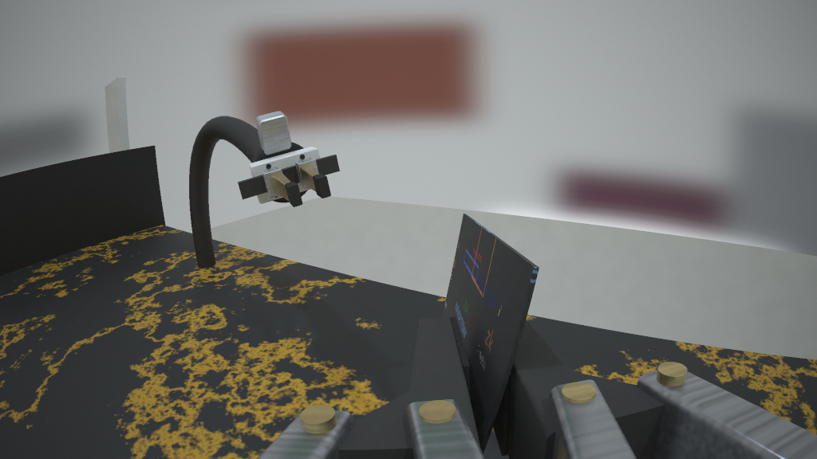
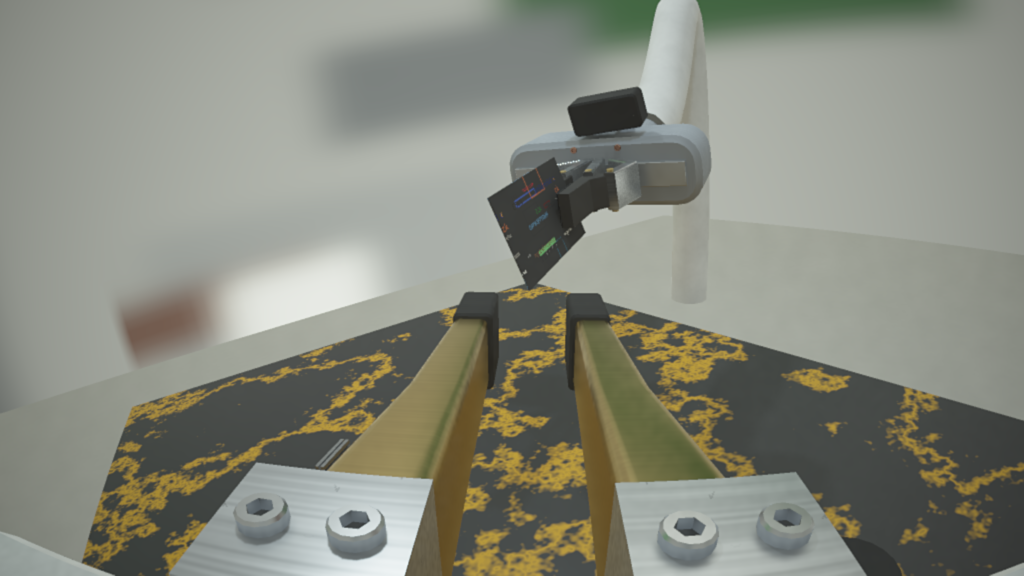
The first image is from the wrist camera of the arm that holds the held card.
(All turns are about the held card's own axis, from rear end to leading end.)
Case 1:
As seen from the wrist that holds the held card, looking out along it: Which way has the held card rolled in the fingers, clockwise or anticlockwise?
clockwise
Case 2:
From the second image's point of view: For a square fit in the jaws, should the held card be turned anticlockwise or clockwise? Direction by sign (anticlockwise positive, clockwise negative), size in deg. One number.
-15.1
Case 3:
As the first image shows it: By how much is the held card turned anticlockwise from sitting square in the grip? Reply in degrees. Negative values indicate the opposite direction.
-15.1
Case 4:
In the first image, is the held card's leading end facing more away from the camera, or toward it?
away
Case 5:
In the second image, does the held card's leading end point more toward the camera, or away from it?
toward
